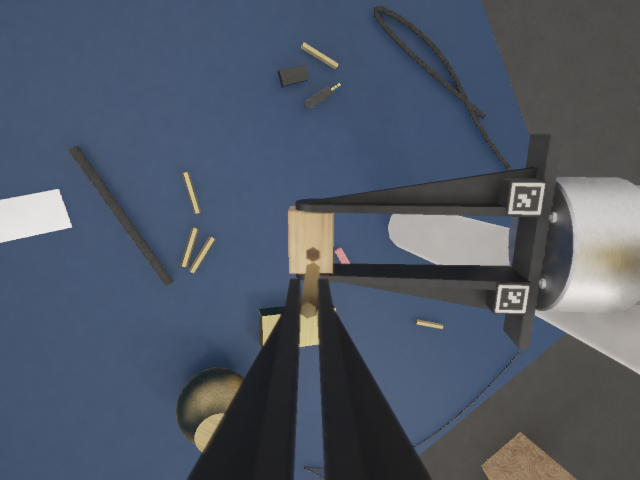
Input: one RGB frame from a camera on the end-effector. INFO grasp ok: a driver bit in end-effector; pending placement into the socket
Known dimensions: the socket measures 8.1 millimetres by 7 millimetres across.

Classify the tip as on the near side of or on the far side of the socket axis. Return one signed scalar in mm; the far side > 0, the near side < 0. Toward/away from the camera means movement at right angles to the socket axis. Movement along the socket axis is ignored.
2

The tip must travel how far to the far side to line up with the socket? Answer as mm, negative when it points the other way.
-2

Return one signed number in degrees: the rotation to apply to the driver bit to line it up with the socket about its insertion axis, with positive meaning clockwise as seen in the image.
-7

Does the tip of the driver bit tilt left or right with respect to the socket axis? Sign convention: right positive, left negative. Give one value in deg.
1

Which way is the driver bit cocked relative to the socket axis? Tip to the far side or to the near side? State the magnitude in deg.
2 deg to the near side
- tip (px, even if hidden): [312, 269]
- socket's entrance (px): [313, 254]
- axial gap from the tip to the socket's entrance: 16 mm
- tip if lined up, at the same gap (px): [312, 264]
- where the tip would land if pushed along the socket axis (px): [313, 259]
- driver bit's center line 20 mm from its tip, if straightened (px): [312, 284]
